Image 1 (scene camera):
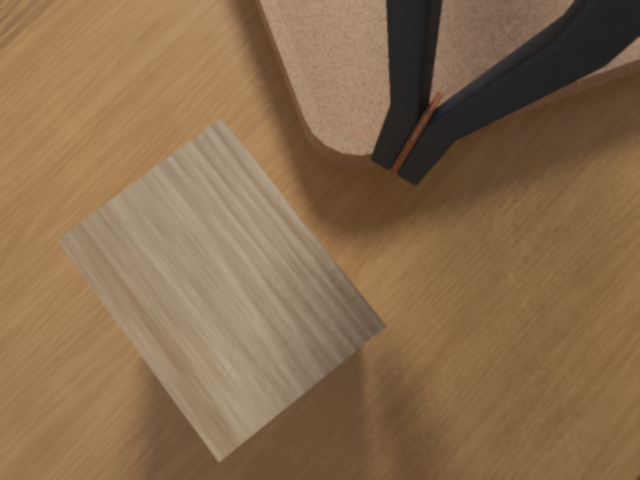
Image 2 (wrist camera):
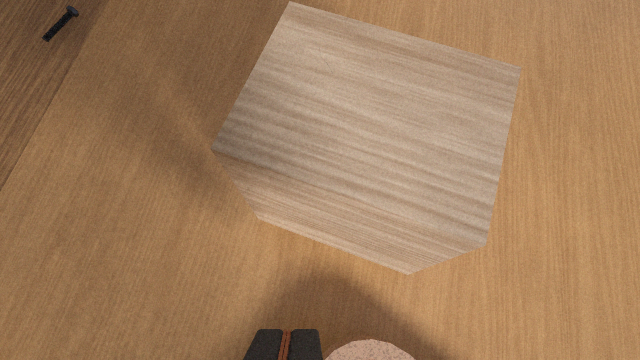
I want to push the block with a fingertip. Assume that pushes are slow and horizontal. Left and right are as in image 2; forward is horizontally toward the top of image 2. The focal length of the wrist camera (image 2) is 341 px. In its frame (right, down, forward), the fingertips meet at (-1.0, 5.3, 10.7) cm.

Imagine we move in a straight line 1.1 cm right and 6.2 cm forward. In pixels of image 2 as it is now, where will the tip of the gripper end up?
(323, 165)

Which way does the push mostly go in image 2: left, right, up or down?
up

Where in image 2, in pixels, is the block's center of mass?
(358, 161)

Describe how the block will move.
It slides, and turns clockwise by about 10° (seen from above).

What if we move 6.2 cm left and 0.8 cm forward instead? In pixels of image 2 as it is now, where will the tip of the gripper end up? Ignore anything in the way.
(95, 320)

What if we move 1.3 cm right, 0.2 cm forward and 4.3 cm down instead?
(327, 331)

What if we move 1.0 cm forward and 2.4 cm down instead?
(293, 312)

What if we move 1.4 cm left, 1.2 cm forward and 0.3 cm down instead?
(247, 306)

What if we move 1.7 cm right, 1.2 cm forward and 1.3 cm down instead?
(338, 306)

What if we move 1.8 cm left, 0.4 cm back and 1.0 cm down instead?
(235, 357)
